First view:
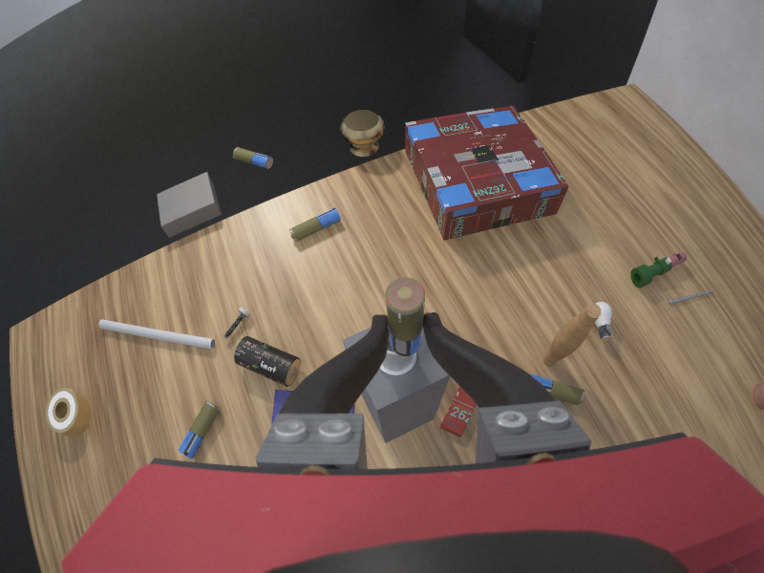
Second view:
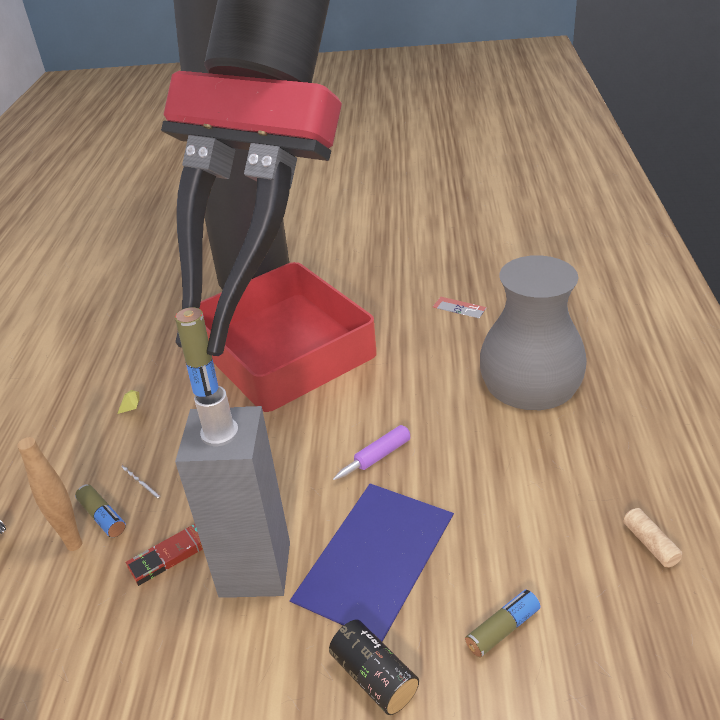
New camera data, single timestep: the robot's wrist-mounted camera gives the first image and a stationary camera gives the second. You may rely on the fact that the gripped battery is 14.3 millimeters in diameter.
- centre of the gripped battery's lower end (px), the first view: (406,341)
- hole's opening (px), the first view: (395,336)
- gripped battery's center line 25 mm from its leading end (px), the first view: (405,321)
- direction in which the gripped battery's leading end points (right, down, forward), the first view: [0.06, 0.45, 0.89]
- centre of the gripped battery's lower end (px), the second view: (205,388)
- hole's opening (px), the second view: (209,395)
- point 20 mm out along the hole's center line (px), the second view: (202,367)
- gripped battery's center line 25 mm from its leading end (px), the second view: (197,353)
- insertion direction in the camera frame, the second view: [0.08, 0.78, 0.62]
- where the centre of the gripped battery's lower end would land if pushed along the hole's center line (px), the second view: (205,389)
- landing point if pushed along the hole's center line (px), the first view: (405,342)
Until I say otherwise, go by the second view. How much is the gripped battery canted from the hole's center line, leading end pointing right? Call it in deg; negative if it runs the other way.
-1
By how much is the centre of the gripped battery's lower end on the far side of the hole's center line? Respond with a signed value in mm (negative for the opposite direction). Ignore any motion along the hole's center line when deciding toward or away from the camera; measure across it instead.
5.6
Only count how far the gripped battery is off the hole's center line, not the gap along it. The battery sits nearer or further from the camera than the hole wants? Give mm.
Further, 5.6 mm.
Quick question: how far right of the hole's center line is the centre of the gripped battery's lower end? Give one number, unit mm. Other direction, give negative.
-1.4
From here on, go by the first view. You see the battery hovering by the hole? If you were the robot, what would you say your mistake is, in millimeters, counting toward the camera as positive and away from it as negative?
+2.9 mm
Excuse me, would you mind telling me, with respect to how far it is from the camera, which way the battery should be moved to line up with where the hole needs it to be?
Farther from the camera
